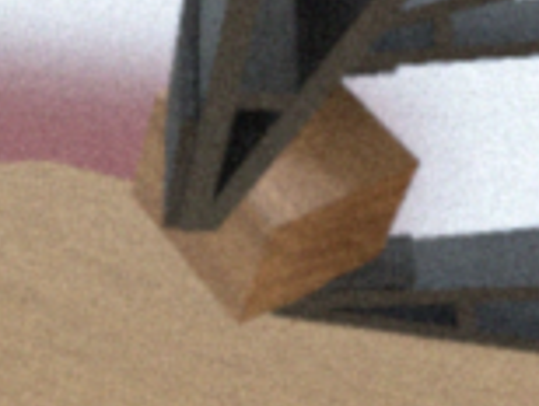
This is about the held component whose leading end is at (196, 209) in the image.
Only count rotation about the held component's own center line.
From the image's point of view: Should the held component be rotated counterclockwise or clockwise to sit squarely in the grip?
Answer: counterclockwise
